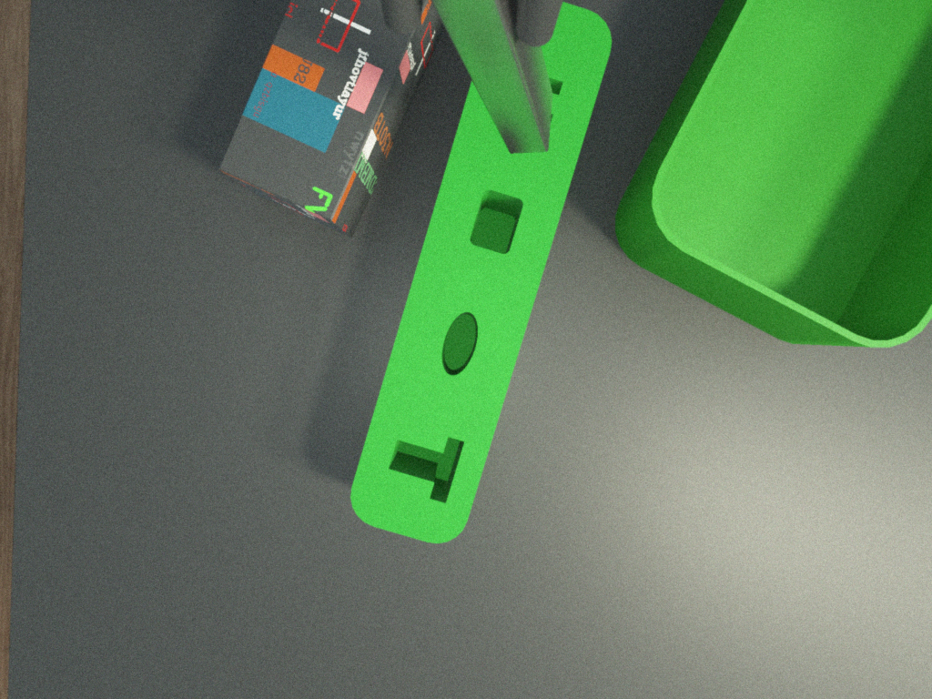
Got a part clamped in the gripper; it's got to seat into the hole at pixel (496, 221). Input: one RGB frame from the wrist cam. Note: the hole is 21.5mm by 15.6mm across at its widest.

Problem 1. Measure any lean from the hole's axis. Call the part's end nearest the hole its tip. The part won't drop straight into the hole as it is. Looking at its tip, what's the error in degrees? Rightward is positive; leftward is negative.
+18°

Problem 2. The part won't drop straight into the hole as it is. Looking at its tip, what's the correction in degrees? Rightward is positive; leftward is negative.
-18°

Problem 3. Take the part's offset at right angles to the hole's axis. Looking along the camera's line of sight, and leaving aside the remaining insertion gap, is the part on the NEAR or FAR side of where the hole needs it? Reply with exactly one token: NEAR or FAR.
FAR

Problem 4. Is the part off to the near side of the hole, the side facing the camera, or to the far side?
far

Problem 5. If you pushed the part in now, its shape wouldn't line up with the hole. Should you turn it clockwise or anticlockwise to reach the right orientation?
Turn it clockwise.

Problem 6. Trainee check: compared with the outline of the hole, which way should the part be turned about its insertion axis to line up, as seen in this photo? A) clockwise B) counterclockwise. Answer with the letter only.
A

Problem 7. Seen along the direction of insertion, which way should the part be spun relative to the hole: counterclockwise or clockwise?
It should be spun clockwise.
